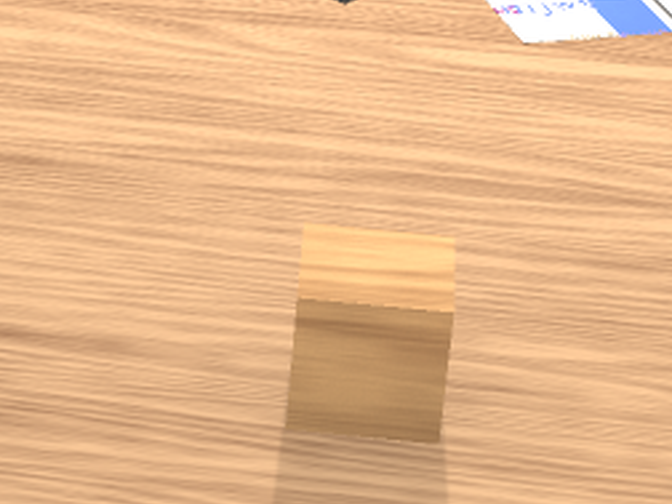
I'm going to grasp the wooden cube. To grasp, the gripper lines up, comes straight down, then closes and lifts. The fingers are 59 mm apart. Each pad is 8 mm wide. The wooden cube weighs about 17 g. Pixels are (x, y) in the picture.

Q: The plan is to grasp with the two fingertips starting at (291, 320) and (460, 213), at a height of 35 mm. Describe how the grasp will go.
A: The fingers miss it, and close on air.
